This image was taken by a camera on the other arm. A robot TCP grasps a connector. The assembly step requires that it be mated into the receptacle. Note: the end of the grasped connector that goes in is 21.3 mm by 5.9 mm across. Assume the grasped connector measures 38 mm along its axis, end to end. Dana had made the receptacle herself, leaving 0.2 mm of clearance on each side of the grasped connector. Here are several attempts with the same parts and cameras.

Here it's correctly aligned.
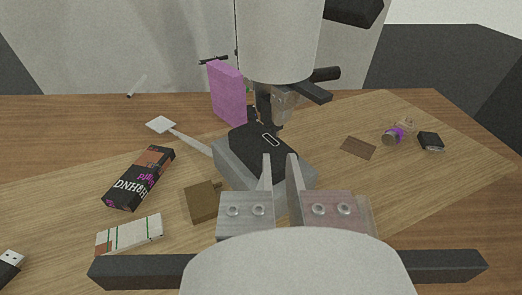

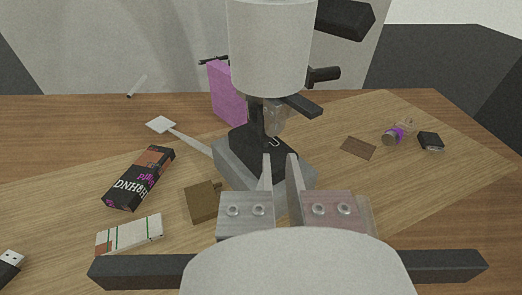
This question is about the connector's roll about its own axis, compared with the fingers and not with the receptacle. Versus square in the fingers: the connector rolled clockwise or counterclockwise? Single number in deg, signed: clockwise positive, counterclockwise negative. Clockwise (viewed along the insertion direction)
25
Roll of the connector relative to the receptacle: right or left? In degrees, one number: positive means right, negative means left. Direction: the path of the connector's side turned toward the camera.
-25
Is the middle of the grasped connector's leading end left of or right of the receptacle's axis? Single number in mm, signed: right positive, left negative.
-7.5
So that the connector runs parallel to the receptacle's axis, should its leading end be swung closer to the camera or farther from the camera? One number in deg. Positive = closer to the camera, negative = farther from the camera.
2
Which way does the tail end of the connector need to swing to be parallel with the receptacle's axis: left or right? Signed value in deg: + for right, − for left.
-2
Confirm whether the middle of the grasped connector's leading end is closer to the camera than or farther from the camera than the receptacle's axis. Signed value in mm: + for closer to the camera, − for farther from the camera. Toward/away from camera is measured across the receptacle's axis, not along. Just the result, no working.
5.2
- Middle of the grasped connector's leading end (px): (263,140)

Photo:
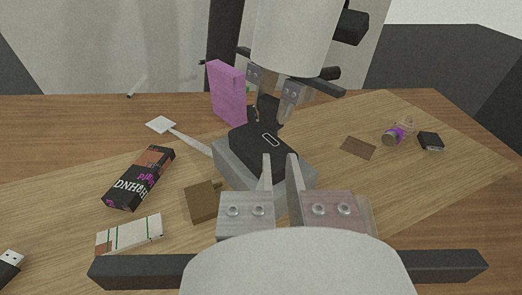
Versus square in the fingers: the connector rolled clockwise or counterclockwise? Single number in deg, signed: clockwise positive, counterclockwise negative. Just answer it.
0
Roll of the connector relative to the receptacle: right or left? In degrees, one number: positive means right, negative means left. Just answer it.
11
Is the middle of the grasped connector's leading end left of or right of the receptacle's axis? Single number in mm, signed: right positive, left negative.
0.1
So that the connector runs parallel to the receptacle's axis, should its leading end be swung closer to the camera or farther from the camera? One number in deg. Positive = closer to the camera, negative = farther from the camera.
-1
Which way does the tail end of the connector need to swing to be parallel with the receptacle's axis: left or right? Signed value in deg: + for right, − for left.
2
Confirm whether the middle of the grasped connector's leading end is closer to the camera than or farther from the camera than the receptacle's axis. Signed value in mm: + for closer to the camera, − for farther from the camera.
-0.1
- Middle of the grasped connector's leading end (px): (271,131)

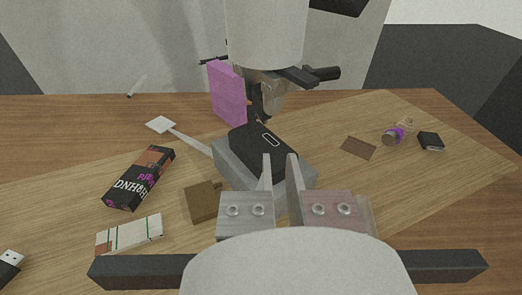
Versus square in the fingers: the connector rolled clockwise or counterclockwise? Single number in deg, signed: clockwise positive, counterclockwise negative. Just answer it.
10
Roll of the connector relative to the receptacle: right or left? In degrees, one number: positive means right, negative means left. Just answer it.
-9
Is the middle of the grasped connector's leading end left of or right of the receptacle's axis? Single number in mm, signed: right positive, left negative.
-11.0
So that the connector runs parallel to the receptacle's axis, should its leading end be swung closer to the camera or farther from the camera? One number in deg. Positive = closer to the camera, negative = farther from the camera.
18
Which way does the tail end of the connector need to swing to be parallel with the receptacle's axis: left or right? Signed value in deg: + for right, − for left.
-1
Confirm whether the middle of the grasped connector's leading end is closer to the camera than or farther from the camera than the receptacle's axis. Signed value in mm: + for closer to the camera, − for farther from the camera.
-15.8
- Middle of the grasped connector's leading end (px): (261,116)

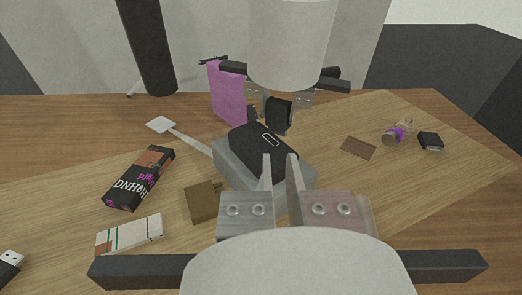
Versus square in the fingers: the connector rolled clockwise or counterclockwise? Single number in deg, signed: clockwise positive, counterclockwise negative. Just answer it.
18
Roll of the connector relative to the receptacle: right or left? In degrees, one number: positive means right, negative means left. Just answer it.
21
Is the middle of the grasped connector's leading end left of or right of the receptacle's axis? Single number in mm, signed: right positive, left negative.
7.1
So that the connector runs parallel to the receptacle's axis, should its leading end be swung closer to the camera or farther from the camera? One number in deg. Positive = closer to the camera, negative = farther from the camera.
-4
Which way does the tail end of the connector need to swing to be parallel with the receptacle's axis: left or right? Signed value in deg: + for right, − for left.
3
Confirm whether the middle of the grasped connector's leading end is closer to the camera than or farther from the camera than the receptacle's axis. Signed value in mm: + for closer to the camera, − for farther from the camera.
-4.3
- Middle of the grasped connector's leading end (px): (277,133)
